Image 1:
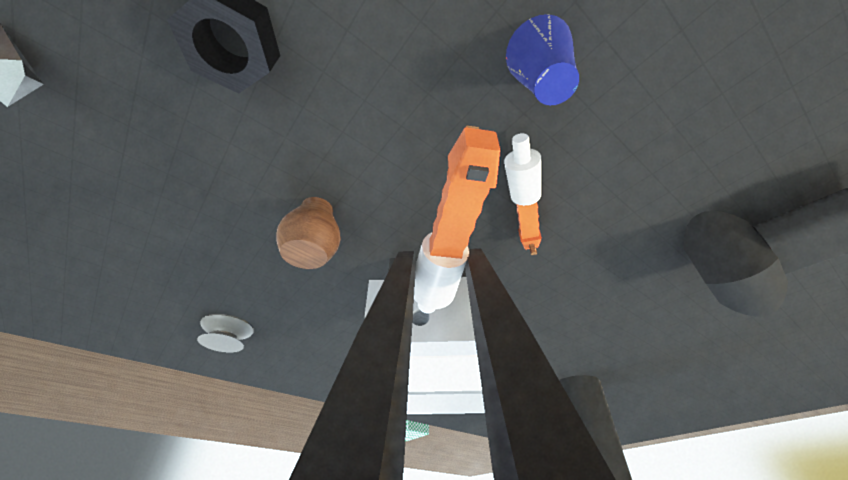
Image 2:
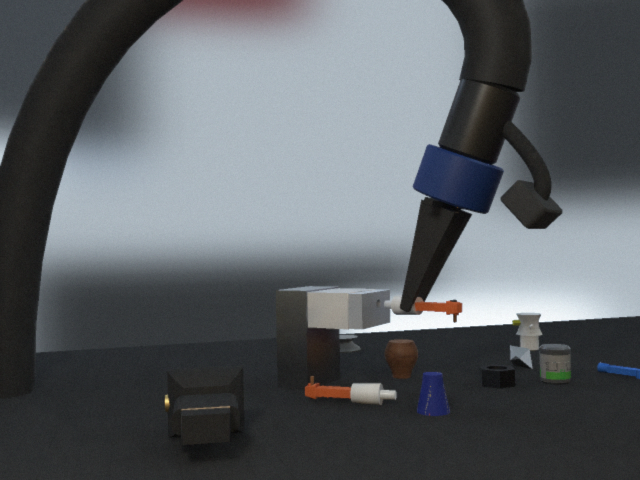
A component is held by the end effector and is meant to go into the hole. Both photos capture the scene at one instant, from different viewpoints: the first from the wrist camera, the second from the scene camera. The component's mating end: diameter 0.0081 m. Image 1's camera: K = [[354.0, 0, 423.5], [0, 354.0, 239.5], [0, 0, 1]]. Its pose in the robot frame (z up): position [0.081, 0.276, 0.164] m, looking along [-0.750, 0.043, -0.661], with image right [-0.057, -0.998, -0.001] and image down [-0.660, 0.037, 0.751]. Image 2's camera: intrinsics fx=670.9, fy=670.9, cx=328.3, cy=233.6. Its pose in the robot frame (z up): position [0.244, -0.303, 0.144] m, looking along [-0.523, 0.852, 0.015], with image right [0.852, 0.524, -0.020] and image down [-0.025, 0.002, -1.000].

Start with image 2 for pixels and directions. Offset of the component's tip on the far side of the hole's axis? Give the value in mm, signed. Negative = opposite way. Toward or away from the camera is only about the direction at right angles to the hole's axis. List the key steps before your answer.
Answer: Image 2: tip at [386, 304], hole at [378, 303]
Image 1: tip at [426, 305], hole at [420, 317]
Let g be the gap along the axis, d the offset away from image 2's camera, and s the offset downward in image 2
s ≈ 0.4 mm
In image 2 it looks 7.6 mm out along the axis: 0.89 g + 0.46 d = 7.6
In image 1 it looks 3.6 mm across the axis (right is positive): -0.97 d + 0.22 s = 3.6
Solving: g = 10.4 mm, d = -3.6 mm
Final answer: -3.6
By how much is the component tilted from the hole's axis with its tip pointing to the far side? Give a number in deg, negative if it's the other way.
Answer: +13
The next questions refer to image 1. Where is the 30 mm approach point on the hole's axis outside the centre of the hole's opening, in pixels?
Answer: [415, 279]
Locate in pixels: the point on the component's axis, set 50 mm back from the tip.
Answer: [452, 227]
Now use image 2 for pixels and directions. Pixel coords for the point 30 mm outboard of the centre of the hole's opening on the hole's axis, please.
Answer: [406, 304]
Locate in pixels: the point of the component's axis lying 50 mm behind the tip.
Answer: [428, 306]
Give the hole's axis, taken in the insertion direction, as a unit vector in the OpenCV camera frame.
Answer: [-0.85, 0.03, 0.52]
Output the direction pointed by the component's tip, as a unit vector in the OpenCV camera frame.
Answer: [-0.72, 0.04, 0.70]
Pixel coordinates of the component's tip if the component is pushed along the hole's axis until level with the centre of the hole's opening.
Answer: [376, 304]
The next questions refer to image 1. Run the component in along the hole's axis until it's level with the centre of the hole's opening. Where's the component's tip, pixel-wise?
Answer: [428, 316]
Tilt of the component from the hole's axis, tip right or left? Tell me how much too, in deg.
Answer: left, 12 deg
